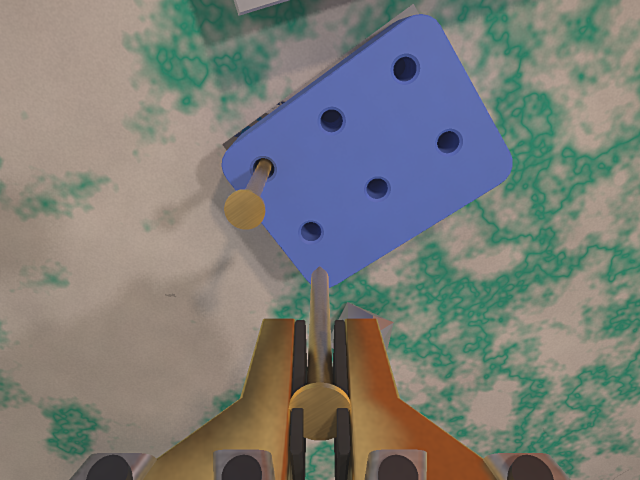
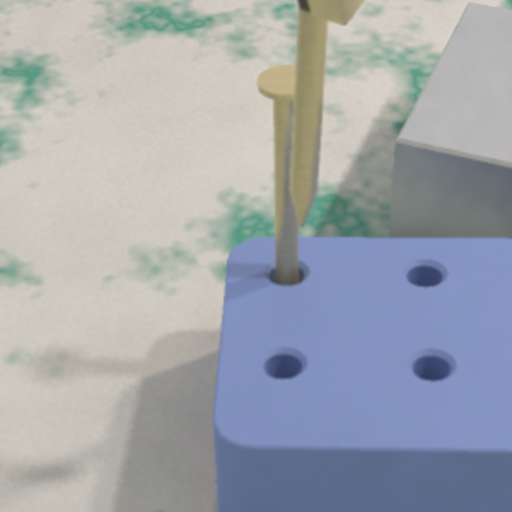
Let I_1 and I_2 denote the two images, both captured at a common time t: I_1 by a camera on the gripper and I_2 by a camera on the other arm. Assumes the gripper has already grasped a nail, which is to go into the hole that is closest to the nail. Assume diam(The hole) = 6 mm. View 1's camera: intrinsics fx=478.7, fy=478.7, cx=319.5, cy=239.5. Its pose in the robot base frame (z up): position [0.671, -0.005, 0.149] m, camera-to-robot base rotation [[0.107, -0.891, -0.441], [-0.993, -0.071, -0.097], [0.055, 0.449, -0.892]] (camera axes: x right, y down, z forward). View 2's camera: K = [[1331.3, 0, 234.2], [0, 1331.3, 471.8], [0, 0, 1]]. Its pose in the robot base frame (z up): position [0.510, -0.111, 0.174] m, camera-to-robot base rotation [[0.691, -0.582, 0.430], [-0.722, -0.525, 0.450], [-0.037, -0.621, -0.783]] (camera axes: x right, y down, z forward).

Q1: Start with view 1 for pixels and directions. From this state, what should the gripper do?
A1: Tilt the nail's rear end 4.1 deg farther from the camera, pivoting on its tip. Shift the nail 2.5 mm left and 1.2 mm farther from the camera. Then guide it straight in.
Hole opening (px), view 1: (311, 232)
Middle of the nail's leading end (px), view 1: (319, 267)
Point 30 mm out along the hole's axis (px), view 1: (308, 280)
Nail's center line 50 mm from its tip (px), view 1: (319, 399)
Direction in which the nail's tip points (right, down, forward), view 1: [0.00, -0.31, 0.95]
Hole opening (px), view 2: (283, 362)
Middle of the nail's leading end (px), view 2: (301, 226)
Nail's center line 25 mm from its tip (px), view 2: (311, 55)
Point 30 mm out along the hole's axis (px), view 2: (281, 197)
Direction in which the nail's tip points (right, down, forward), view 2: [-0.01, 0.73, 0.68]
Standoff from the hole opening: 25.6 mm
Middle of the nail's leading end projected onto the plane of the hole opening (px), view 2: (300, 365)
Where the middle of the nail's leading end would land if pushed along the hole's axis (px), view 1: (319, 228)
